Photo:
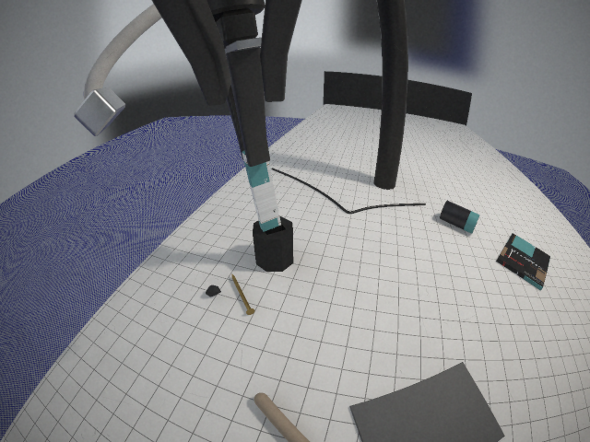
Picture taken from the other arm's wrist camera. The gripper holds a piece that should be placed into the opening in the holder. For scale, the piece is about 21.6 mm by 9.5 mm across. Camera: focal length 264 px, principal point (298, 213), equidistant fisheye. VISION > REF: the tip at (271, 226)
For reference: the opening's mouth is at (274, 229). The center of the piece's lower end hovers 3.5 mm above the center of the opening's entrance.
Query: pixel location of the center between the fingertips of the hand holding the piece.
(255, 159)
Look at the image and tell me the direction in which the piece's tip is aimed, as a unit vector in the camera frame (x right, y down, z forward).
[0.12, 0.81, 0.57]
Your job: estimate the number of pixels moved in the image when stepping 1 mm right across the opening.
0.9
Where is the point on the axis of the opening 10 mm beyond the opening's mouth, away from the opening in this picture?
(274, 222)
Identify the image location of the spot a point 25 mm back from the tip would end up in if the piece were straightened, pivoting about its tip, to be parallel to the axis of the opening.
(269, 206)
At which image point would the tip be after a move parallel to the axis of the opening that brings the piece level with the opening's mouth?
(271, 229)
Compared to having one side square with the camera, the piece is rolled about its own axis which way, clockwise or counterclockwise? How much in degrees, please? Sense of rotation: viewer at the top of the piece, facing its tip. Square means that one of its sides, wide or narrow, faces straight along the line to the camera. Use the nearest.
14° counterclockwise
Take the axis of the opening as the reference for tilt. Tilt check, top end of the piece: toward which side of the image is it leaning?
Left
